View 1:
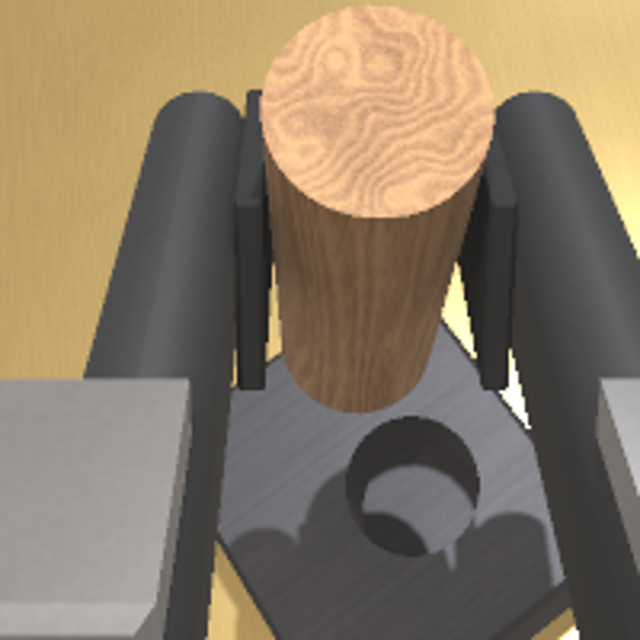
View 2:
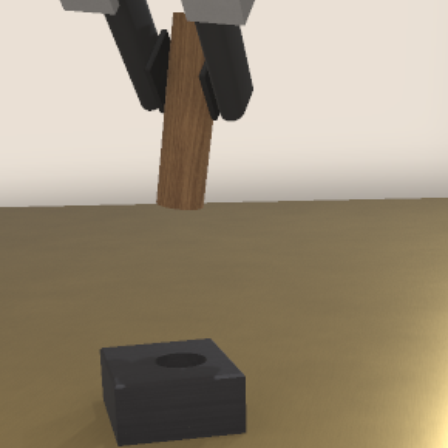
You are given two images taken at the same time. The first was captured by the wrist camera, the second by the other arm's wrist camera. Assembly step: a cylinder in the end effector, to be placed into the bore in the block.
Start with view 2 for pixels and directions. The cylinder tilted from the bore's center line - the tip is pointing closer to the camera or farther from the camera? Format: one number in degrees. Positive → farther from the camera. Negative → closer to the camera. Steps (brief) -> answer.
If it were straight, the cylinder would be seen about 84° from end-on
It's seen about 79° from end-on
Its top leans 84 - 79 = 5° closer to the camera, so its tip points farther from the camera
Final answer: 5
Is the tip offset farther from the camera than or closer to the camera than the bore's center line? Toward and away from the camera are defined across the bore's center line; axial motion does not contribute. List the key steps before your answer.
View 2: tip at x=179, y=204, bore at x=180, y=360
View 1: tip at x=356, y=336, bore at x=411, y=484
Let g be the gap along the axis, d the offset away from view 2's camera, and s the offset to the right in view 2
s ≈ 2.0 mm
In view 2 it looks 62.9 mm out along the axis: 0.96 g + 0.28 d = 62.9
In view 1 it looks 18.8 mm out along the axis: 0.22 g + 0.97 d - 0.04 s = 18.8
Solving: g = 64.1 mm, d = 4.9 mm
Final answer: farther
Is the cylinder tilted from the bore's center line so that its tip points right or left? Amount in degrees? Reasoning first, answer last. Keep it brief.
Tip at x=179, y=204
50 mm back along its center line: x=193, y=71
If it were straight, that would be at x=175, y=71
The difference has a component of 17.9 px right
At about 2.63 px/mm, that's 17.9 / 2.63 = 6.8 mm
Its top leans asin(6.8 / 50) = 8° that way, so its tip points left
Final answer: left, 8°
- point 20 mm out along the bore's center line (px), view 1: x=398, y=457
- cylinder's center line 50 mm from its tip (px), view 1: x=369, y=194
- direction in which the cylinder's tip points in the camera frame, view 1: [0.00, 0.49, 0.87]
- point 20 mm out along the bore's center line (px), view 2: x=178, y=314
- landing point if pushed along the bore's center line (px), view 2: x=185, y=356
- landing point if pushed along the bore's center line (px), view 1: x=410, y=452
